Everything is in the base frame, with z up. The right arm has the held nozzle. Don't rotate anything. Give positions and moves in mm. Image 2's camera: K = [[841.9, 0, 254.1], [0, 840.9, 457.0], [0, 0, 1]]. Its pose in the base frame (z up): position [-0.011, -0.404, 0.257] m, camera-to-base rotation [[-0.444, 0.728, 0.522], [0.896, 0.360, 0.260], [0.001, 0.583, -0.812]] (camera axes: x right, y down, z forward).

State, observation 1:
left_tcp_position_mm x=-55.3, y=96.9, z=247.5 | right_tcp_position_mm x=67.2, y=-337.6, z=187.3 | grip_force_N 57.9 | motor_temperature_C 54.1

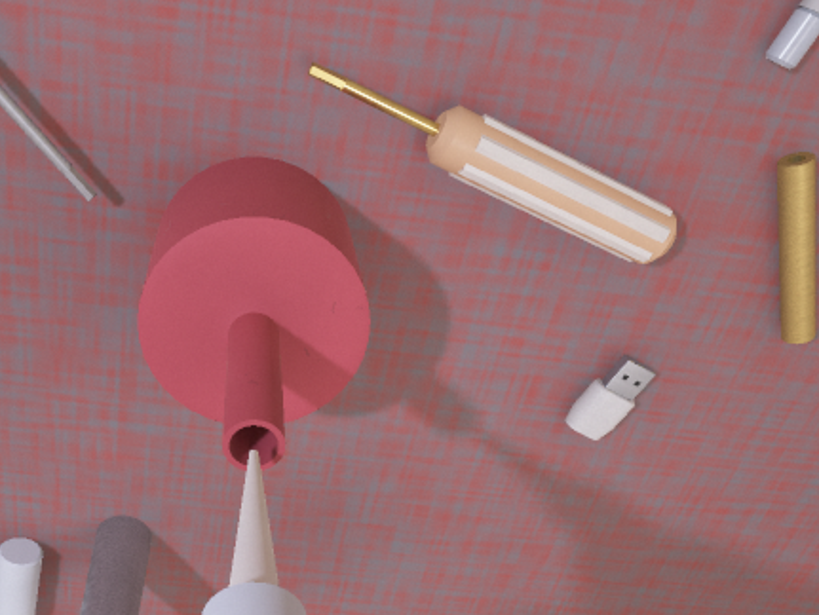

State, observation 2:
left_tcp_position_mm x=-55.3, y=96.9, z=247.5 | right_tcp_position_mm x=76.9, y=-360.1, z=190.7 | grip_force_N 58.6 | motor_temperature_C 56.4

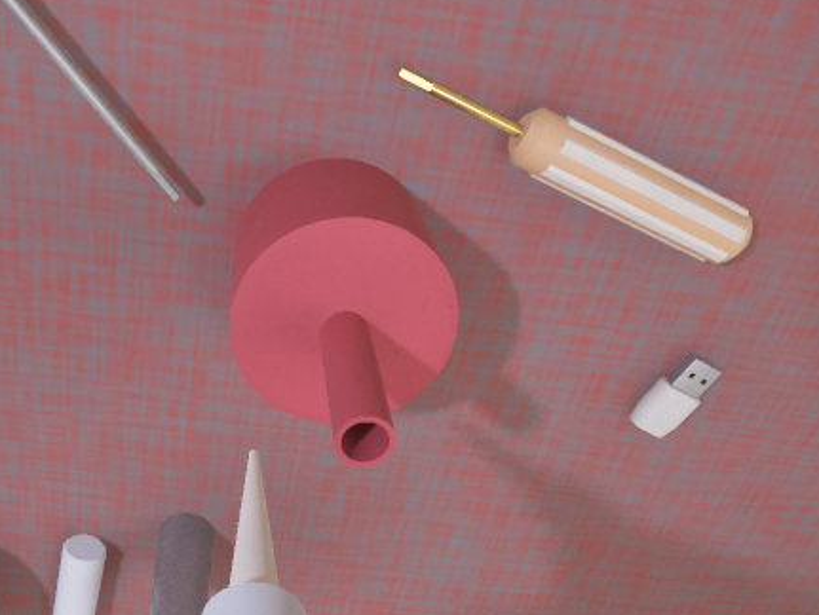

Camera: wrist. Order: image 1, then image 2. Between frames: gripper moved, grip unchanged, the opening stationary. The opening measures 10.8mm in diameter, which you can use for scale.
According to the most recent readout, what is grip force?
58.6 N
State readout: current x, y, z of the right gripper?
x=76.9, y=-360.1, z=190.7
